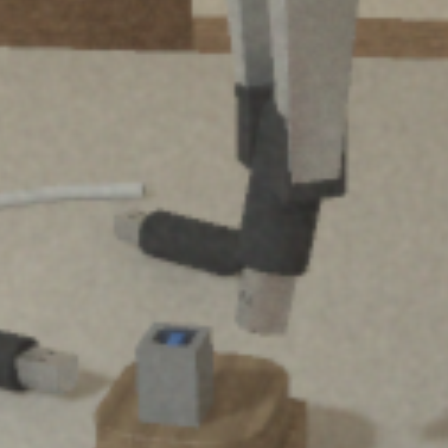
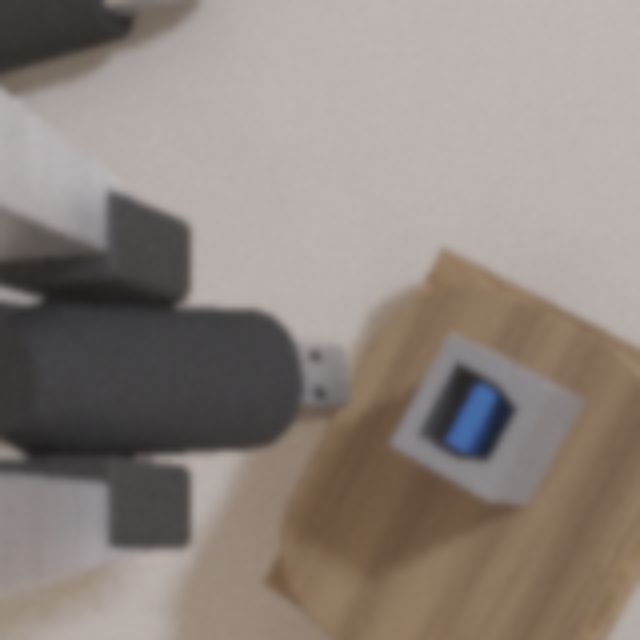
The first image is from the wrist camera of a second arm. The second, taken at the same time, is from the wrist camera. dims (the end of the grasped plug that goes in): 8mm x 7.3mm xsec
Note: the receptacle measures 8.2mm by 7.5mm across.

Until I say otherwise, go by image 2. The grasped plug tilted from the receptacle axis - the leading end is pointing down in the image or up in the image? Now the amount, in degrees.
up, 7°
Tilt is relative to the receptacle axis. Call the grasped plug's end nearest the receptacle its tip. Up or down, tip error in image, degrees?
Up 7°
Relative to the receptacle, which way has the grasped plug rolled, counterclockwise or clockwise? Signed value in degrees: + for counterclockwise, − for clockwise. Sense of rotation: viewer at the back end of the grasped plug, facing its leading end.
35
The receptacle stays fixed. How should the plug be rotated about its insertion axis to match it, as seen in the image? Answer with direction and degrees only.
clockwise 35 degrees
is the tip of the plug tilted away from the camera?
no
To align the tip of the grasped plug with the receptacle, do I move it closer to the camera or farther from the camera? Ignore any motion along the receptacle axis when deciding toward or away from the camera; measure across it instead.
closer
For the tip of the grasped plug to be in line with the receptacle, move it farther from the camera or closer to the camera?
closer
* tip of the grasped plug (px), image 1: [258, 328]
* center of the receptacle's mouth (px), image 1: [174, 336]
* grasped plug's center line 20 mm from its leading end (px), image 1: [278, 224]
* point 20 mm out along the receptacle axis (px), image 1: [170, 236]
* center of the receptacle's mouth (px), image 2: [469, 417]
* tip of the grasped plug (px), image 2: [318, 379]
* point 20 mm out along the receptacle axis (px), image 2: [409, 402]
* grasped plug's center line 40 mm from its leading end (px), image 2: [49, 381]
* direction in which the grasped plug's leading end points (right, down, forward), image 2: [0.59, -0.07, 0.80]
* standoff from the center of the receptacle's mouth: 1.1 mm
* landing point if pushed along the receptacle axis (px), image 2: [321, 380]
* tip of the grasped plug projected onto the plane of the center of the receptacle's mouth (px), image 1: [258, 334]
